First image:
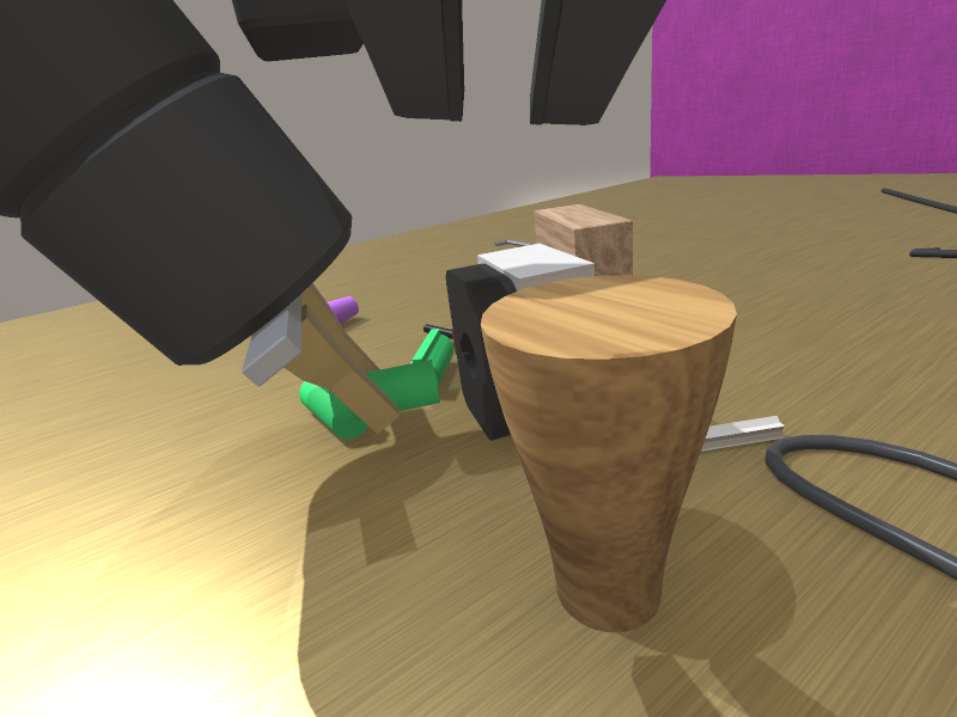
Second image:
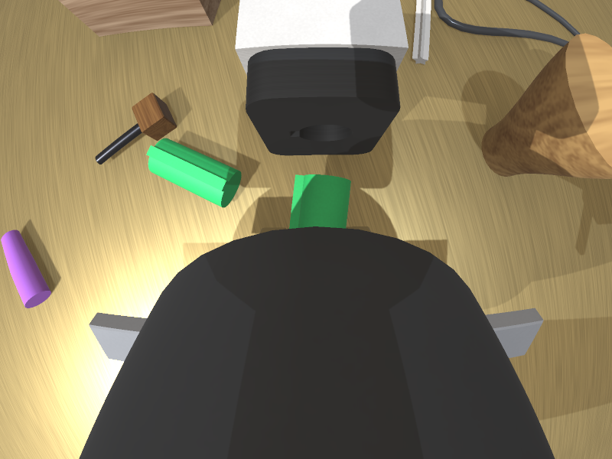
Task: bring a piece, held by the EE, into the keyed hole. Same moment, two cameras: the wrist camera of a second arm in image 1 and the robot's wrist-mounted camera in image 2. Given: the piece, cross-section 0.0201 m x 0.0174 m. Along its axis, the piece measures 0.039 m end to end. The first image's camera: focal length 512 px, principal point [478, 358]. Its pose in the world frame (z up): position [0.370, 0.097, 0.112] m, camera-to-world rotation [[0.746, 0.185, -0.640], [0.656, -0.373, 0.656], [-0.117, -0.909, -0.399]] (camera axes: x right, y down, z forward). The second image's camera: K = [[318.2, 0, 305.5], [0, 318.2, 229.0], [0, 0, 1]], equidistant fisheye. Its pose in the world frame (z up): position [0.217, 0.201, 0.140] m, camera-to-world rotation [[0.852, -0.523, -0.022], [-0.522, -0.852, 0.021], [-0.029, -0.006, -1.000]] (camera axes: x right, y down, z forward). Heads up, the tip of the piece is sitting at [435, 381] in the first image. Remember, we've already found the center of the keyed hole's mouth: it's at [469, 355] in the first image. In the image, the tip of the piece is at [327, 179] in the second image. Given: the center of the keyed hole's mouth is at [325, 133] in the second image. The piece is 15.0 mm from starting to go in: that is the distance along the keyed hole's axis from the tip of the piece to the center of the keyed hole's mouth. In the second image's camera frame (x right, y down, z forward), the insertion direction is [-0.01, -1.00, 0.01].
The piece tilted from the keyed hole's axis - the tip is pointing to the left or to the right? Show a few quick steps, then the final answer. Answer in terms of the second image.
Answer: Tip at [327, 179]
10 mm back along its center line: [324, 206]
If it were straight, that would be at [327, 206]
The difference has a component of 3.5 px to the left
At about 2.78 px/mm, that's 3.5 / 2.78 = 1.3 mm
Its rear end leans asin(1.3 / 10) = 7° that way, so its tip points to the right
=> Right
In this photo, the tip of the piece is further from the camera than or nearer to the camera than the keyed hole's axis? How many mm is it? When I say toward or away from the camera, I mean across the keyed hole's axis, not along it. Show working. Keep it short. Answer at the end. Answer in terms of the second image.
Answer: The second image: tip at [327, 179], keyed hole at [325, 133]
The first image: tip at [435, 381], keyed hole at [469, 355]
Let g be the gap along the axis, d the offset away from the second image's camera, and s the offset to the right in the second image
s ≈ 0.3 mm
In the second image it looks 16.5 mm out along the axis: 0.95 g + 0.3 d = 16.5
In the first image it looks 6.8 mm across the axis (down is positive): 0.93 d + 0.37 s = 6.8
Solving: g = 15.1 mm, d = 7.2 mm
=> 7.2 mm further
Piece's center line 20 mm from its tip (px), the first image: [385, 391]
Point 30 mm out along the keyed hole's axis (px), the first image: [394, 373]
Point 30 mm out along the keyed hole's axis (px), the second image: [327, 219]
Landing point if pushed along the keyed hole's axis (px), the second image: [326, 139]
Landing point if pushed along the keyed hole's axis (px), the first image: [471, 372]
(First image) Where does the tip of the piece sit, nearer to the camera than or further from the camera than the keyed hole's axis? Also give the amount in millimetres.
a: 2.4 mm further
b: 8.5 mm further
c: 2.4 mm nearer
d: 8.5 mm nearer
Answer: a
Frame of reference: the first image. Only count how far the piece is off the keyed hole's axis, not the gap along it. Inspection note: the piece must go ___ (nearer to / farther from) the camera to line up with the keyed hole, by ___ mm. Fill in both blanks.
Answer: Nearer to, 2.4 mm
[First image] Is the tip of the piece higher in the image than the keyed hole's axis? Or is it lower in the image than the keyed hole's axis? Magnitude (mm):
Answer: 6.8 mm lower
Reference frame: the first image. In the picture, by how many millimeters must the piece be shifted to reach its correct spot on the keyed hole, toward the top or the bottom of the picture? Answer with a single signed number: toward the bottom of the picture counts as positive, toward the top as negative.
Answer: -6.8 mm
